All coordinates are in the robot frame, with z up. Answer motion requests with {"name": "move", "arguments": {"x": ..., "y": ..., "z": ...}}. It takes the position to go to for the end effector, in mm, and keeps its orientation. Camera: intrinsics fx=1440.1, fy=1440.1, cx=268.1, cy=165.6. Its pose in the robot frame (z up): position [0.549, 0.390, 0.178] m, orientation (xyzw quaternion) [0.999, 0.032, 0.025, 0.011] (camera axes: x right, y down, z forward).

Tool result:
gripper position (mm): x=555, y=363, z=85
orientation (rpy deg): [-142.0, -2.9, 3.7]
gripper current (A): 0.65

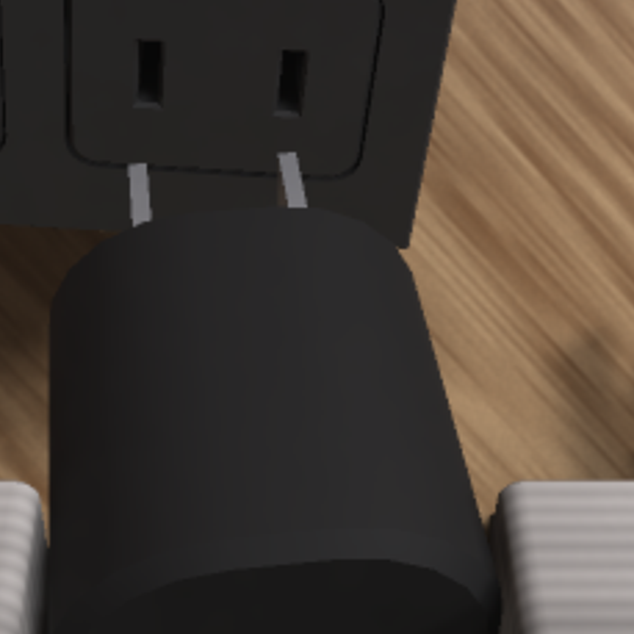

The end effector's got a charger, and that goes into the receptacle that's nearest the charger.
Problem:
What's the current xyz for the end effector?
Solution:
x=555, y=363, z=85
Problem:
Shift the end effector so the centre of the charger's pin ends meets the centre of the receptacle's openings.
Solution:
{"name": "move", "arguments": {"x": 555, "y": 372, "z": 80}}
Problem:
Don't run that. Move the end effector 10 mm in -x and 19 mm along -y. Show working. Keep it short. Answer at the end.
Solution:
Now at x=555, y=363, z=85
Move by x=-10, y=-19, z=0
x: 555 - 10 = 545
y: 363 - 19 = 344
z: 85 + 0 = 85
Answer: {"name": "move", "arguments": {"x": 545, "y": 344, "z": 85}}
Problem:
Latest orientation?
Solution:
[-142.0, -2.9, 3.7]
